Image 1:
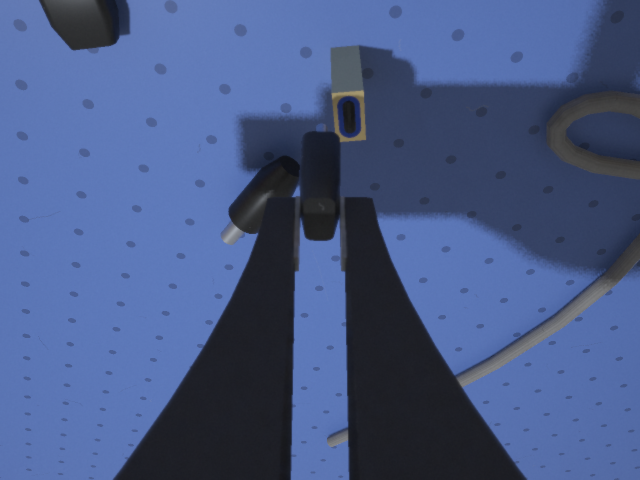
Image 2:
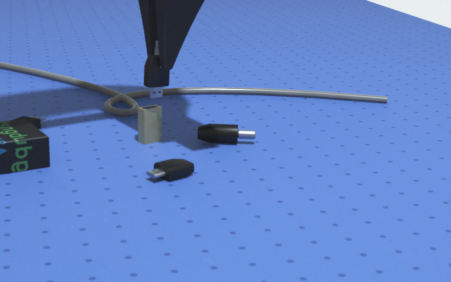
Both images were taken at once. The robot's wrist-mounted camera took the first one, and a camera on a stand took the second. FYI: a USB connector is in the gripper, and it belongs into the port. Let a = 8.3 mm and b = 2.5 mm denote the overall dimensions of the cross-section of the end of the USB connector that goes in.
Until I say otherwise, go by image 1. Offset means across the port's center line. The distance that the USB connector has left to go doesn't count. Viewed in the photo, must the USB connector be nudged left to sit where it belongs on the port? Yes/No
No

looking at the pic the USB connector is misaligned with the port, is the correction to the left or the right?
to the right

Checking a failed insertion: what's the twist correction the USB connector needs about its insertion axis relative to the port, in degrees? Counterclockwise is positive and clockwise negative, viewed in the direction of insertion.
6°

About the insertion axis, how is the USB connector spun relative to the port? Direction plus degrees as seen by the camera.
CW 6°

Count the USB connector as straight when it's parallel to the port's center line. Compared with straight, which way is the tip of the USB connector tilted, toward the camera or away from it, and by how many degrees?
Toward the camera, 2°
